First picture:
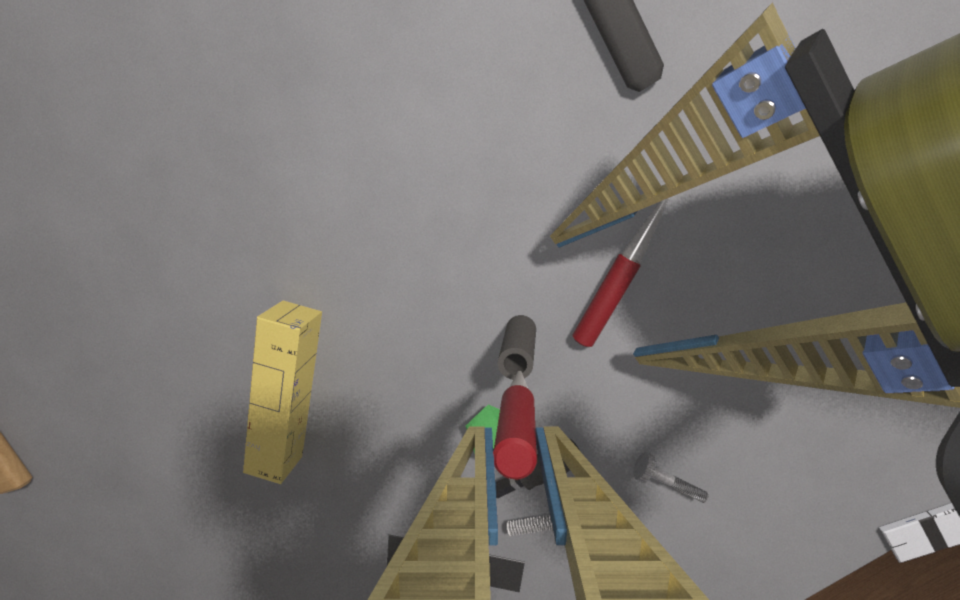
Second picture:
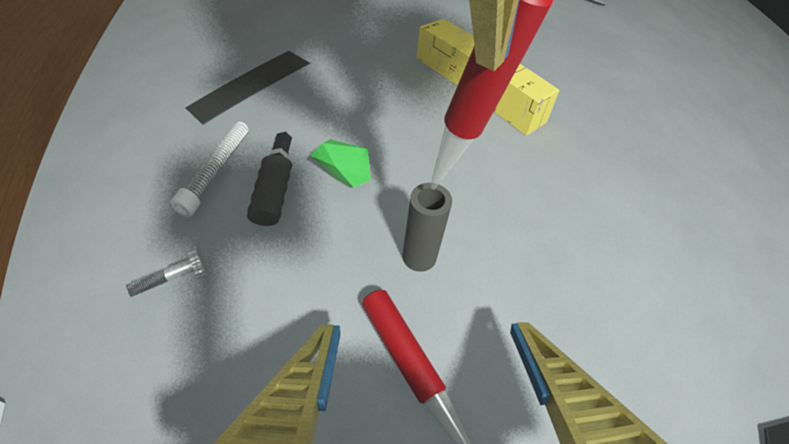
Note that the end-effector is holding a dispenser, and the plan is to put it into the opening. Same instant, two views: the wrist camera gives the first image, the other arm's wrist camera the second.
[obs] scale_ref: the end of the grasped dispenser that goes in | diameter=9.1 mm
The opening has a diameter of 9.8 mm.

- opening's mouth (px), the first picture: (515, 364)
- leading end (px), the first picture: (519, 373)
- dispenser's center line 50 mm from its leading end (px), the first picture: (516, 420)
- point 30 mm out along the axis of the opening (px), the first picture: (509, 400)
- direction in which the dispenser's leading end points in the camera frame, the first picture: [0.11, -0.14, 0.98]
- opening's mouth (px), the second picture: (431, 198)
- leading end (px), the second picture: (432, 187)
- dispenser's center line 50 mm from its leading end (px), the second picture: (486, 77)
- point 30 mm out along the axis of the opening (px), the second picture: (444, 135)
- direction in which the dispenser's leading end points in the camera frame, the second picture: [-0.18, 0.45, 0.88]
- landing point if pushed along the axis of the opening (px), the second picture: (429, 203)
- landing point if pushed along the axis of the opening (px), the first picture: (520, 363)
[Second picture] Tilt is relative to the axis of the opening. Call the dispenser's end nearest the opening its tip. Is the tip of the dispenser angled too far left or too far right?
Too far left
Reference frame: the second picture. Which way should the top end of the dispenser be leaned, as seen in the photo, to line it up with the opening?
Left
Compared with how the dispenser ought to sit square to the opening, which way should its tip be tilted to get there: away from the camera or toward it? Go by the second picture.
Toward it
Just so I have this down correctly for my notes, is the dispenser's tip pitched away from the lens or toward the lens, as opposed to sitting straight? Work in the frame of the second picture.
Away
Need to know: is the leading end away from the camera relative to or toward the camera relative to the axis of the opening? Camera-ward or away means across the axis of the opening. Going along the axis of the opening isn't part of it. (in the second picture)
toward
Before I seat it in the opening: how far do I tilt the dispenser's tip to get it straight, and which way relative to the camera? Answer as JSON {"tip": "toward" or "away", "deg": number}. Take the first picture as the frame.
{"tip": "toward", "deg": 10.7}
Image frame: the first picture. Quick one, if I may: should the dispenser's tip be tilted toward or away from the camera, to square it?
Toward
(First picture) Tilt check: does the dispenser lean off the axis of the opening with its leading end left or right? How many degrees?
left, 1.2°
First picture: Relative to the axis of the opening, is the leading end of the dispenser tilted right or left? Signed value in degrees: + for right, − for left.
-1.2
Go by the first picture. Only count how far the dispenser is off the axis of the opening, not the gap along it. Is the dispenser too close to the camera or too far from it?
Too close
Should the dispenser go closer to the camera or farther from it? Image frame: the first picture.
Farther
